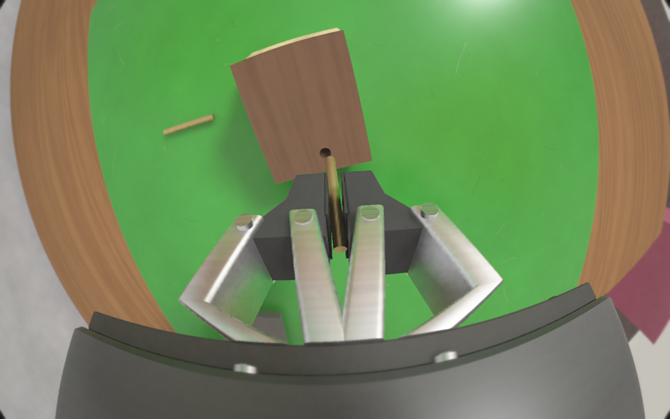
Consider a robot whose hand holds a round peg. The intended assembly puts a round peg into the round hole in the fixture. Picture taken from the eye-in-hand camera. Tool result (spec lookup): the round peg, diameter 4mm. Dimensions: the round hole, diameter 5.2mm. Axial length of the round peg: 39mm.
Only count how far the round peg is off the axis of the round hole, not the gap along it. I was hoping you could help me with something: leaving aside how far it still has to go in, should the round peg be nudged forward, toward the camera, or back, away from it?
back
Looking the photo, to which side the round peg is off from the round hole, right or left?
Right
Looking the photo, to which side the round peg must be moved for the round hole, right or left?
Left
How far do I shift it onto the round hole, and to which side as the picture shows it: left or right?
2 mm to the left
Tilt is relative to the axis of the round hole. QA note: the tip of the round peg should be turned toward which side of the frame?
Right
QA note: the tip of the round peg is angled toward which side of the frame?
Left
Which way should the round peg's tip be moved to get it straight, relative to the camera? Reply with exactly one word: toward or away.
away
